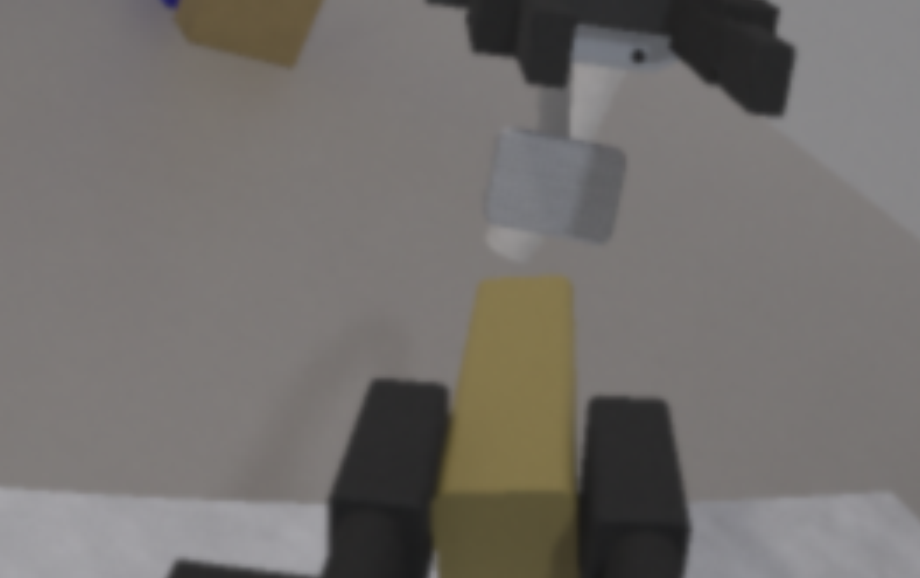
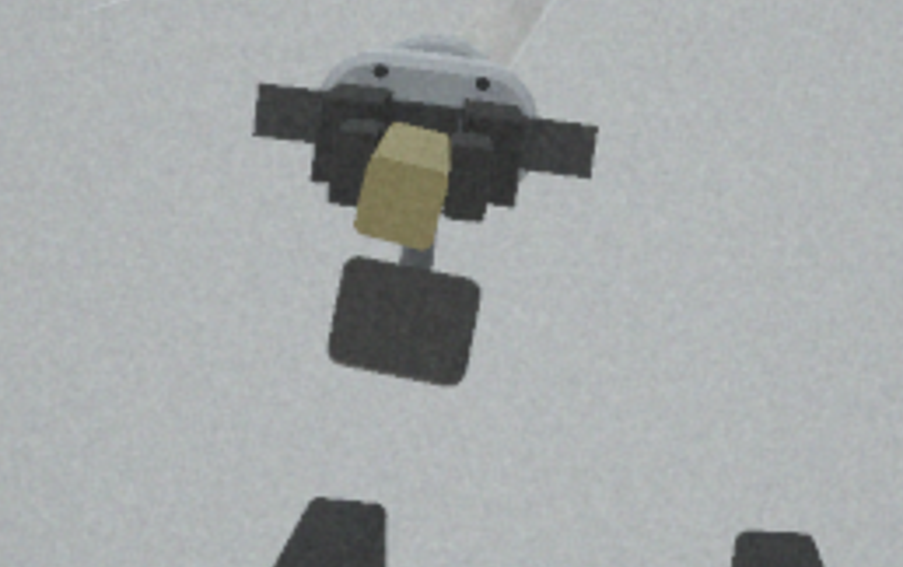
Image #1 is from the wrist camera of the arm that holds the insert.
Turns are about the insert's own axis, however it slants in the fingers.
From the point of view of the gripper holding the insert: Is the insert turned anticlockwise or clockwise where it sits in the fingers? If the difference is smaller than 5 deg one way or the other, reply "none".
Anticlockwise
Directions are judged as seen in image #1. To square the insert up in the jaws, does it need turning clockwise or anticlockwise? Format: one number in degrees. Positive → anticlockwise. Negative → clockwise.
-7.2
